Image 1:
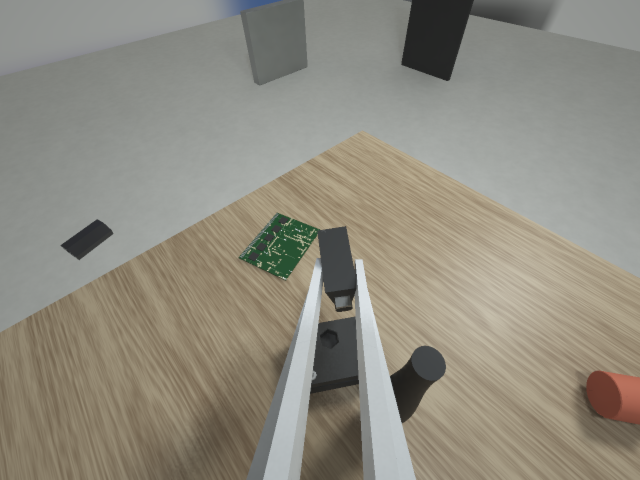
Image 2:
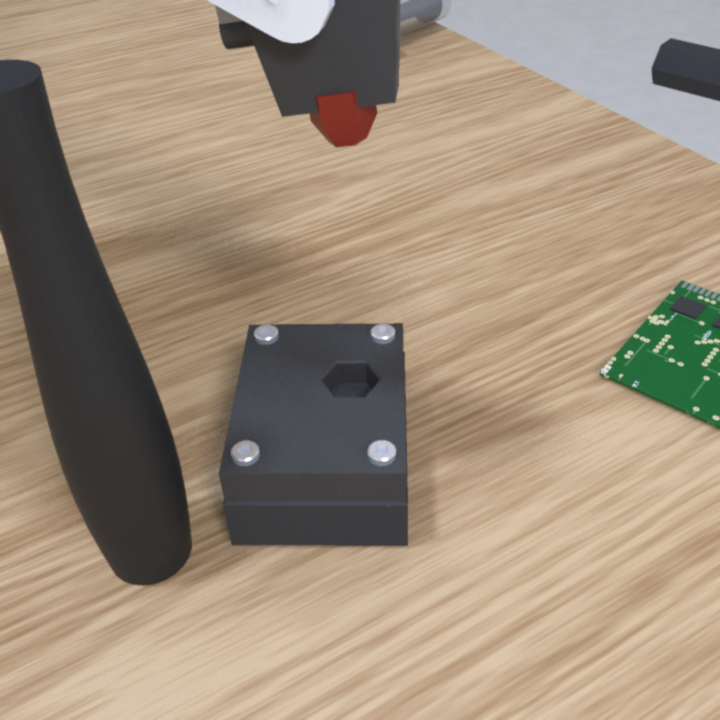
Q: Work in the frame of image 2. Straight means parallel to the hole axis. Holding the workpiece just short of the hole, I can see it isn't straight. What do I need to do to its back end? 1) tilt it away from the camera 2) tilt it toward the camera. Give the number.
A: 2
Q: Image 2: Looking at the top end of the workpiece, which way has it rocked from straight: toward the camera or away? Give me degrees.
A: Away from the camera, 7°
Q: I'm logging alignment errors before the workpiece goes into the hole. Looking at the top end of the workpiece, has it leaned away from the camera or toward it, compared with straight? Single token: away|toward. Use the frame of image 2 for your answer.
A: away
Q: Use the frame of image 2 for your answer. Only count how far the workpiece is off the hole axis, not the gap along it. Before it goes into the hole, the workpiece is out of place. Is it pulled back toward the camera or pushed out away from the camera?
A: Pulled back
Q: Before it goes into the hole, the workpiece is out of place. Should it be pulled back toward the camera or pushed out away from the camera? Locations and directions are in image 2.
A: Pushed out
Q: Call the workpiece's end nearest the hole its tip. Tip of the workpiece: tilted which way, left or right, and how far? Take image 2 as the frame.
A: 7° to the right
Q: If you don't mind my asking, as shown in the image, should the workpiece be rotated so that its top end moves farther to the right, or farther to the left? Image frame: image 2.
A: Its top end should move 7° farther to the right.
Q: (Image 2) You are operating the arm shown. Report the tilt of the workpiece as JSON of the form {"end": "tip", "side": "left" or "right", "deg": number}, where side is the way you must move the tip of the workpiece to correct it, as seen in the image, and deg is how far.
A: {"end": "tip", "side": "left", "deg": 7}
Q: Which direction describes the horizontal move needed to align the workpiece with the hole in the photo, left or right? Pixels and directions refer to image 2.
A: Left
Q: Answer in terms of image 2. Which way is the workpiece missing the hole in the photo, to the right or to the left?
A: It's missing it to the right.
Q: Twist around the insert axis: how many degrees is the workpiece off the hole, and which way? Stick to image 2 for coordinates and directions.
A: 4°, clockwise
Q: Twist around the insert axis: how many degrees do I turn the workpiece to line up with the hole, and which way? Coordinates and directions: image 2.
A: 4°, counterclockwise
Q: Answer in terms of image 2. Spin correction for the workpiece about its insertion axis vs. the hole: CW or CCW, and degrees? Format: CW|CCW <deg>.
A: CCW 4
